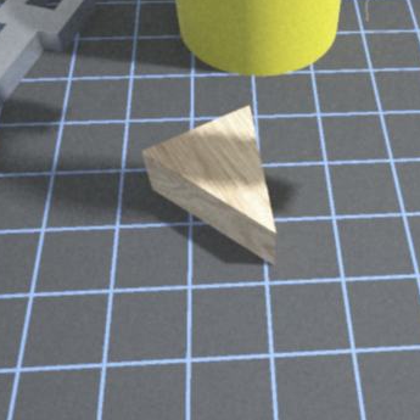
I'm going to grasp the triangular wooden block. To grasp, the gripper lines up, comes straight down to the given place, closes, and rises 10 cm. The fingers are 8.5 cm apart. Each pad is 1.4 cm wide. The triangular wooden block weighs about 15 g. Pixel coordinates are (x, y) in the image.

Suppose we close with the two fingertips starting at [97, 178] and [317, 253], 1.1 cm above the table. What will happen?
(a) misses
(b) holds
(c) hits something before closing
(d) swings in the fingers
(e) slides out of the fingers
b
